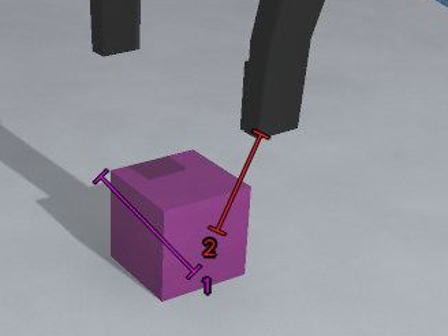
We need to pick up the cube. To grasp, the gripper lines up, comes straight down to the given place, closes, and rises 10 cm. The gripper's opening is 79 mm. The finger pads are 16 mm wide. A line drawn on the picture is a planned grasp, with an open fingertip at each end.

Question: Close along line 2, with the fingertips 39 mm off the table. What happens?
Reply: The fingers miss it, and close on air.
